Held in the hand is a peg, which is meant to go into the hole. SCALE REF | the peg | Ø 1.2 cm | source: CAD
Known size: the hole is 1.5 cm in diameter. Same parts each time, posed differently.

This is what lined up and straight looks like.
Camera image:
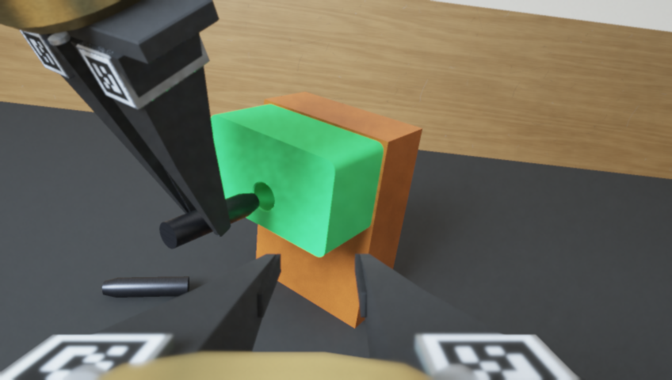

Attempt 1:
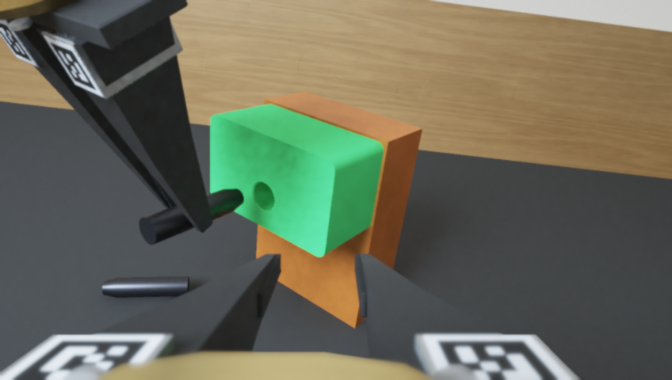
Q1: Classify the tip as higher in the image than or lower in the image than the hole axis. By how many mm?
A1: 4.7 mm higher

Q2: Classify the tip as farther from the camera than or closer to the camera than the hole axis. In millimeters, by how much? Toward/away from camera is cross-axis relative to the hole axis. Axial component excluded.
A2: 1.6 mm farther

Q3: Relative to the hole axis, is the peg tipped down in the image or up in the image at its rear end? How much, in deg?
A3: 0°
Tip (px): [238, 196]

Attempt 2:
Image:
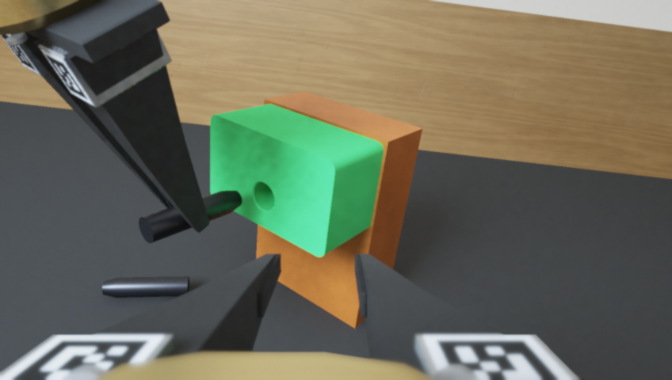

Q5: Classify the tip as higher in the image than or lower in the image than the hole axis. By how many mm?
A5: 4.3 mm higher

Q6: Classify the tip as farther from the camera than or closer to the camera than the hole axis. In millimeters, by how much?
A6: 8.5 mm farther

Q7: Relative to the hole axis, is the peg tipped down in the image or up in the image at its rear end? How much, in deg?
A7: 1° up
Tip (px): [237, 198]

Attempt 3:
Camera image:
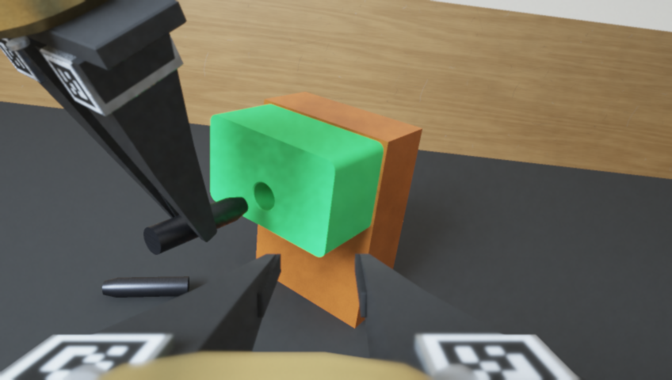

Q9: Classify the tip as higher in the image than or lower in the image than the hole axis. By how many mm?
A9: 0.3 mm higher

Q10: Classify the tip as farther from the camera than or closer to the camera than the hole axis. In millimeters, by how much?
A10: 0.3 mm farther

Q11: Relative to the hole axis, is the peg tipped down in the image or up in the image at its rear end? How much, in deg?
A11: 0°
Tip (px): [242, 204]

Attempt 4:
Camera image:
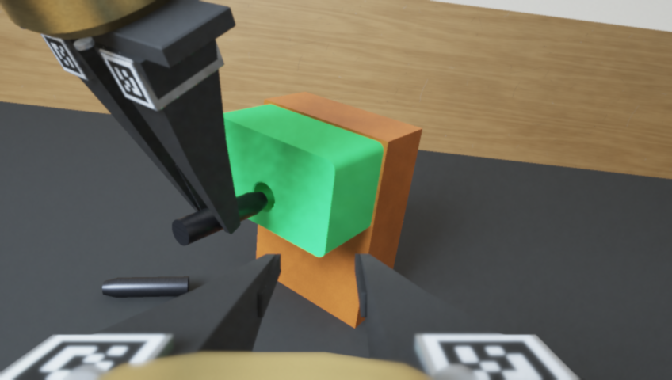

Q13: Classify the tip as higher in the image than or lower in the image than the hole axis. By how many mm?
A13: 0.9 mm lower

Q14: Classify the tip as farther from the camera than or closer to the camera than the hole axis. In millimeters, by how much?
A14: 1.5 mm farther

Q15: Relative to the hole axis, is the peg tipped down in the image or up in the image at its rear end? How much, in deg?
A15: 0°
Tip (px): [261, 199]

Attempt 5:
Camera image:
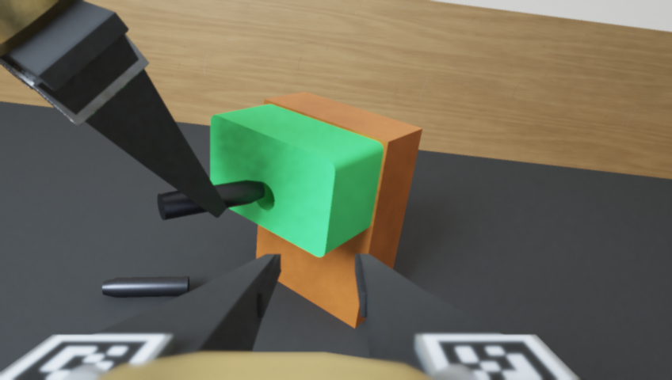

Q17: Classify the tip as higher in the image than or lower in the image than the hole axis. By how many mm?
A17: 3.9 mm higher

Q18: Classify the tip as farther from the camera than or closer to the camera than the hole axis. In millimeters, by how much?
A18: 3.1 mm closer

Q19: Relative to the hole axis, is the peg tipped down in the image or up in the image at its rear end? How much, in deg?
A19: 11° up
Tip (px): [261, 189]

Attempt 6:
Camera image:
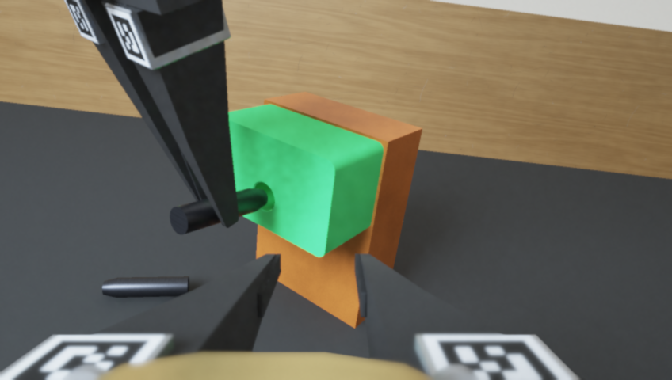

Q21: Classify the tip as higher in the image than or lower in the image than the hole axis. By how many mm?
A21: 0.1 mm higher

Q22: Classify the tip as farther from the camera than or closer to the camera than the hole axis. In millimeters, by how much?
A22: 3.2 mm closer

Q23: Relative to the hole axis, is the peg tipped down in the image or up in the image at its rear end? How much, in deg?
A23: 5° up
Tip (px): [261, 197]

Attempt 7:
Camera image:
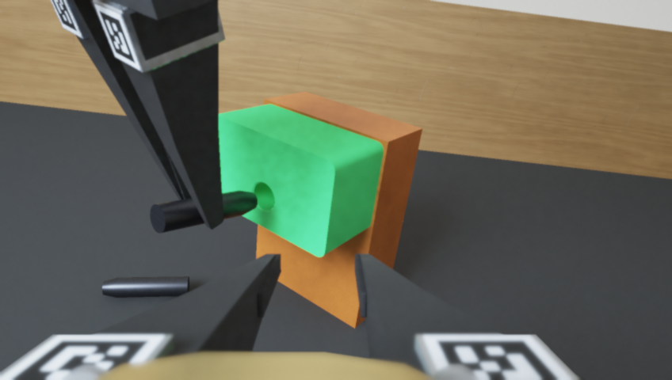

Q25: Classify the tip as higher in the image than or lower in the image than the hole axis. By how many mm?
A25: 0.4 mm higher

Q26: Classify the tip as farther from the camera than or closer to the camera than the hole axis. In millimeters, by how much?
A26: 4.4 mm closer

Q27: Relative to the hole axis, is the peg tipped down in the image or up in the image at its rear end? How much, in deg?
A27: 9° up
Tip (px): [252, 200]
